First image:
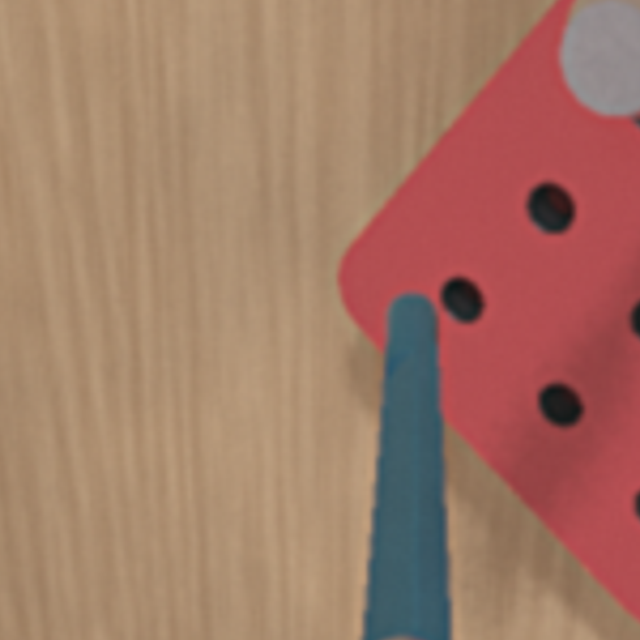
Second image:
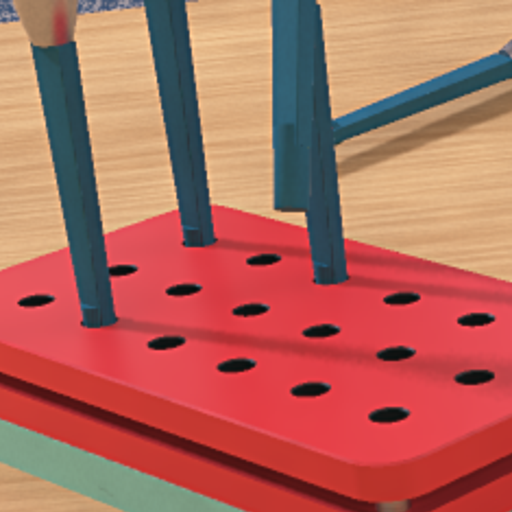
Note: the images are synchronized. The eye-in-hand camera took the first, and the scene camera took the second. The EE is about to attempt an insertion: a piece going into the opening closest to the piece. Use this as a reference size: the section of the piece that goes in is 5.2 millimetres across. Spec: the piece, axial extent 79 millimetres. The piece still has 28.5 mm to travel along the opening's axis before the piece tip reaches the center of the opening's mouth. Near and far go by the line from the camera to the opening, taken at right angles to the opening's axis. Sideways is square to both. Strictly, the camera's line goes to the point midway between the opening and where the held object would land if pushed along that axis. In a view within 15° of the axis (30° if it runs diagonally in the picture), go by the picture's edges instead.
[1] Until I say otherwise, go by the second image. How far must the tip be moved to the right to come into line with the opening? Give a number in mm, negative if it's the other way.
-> -0.5
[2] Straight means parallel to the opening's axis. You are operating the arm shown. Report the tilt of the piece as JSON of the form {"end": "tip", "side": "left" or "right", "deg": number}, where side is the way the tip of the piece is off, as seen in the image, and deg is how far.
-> {"end": "tip", "side": "left", "deg": 8}
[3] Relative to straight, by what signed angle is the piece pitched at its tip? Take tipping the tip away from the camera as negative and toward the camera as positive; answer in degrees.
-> +26°
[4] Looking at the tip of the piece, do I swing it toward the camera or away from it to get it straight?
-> Away
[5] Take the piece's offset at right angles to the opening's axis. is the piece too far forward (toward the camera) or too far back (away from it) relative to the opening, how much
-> too far forward, 2.7 mm
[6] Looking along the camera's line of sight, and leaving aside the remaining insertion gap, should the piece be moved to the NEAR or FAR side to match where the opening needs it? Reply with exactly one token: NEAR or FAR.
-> FAR
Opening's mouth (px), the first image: (550, 208)
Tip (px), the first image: (412, 314)
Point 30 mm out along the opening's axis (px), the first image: (427, 315)
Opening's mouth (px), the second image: (310, 389)
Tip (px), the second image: (291, 209)
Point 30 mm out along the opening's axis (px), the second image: (285, 194)
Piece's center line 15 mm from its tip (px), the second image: (292, 104)
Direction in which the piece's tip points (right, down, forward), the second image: [-0.01, 1.00, 0.01]
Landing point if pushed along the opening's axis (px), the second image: (315, 395)
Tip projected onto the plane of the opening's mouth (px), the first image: (529, 214)
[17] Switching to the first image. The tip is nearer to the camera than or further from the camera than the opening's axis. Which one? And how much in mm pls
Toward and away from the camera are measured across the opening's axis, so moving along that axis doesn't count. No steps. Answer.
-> 2.6 mm further
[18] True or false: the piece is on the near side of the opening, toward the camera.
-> False
